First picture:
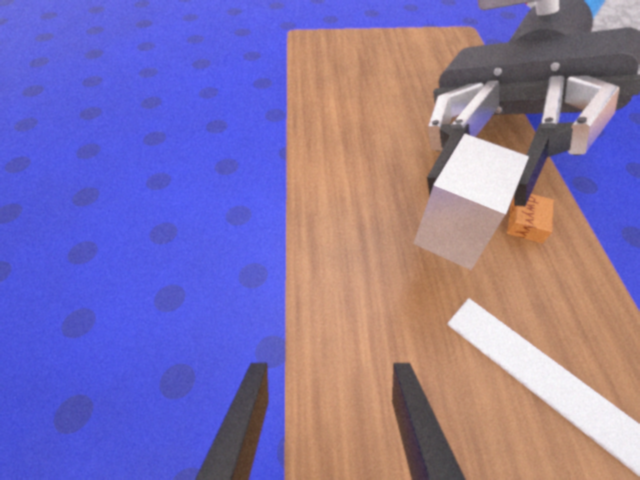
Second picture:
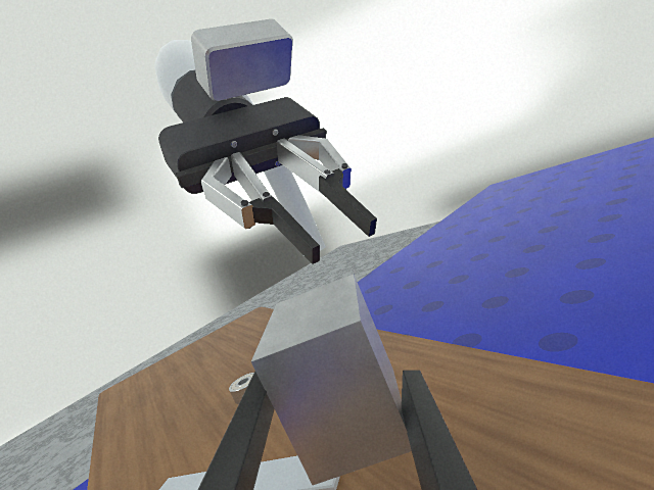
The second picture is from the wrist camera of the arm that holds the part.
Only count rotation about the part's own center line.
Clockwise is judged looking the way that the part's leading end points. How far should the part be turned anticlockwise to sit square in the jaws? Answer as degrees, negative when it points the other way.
-22
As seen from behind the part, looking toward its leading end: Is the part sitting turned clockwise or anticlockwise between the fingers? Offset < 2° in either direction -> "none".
Anticlockwise
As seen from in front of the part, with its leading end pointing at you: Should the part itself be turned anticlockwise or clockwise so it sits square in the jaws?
Anticlockwise
